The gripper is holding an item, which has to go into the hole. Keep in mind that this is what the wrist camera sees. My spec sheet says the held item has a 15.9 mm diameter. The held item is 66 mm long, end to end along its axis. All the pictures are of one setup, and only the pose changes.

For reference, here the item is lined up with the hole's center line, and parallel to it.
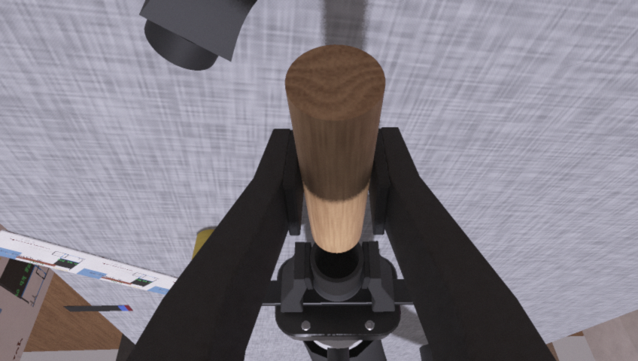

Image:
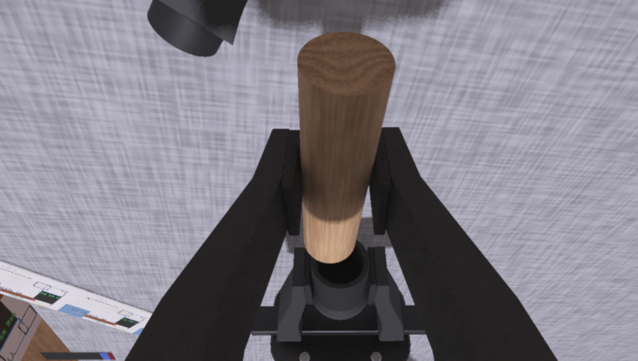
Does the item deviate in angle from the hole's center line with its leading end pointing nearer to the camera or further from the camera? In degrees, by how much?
3 degrees further
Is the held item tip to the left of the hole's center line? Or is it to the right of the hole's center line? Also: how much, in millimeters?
3.2 mm left
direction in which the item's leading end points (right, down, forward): [-0.03, 0.57, 0.82]

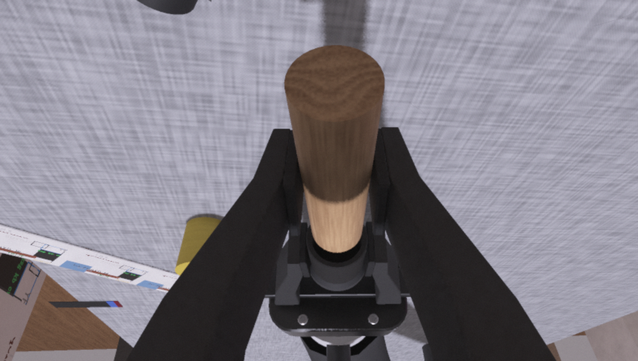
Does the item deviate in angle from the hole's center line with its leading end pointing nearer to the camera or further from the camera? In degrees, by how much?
0 degrees
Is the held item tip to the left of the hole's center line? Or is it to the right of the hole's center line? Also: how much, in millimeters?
0.0 mm
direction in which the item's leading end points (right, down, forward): [0.03, 0.47, 0.88]

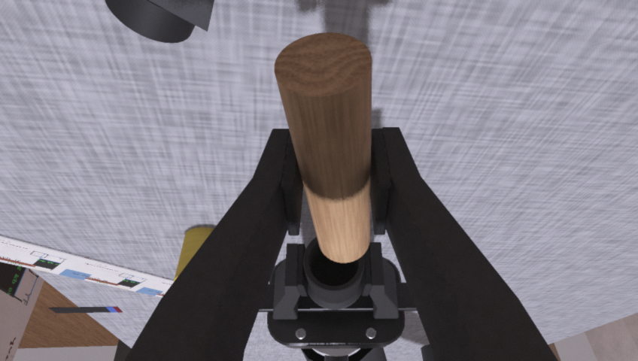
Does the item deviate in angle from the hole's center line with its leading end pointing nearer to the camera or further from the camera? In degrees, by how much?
7 degrees nearer
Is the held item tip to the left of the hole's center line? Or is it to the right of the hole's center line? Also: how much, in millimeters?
3.2 mm right
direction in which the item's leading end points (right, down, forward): [0.09, 0.57, 0.82]
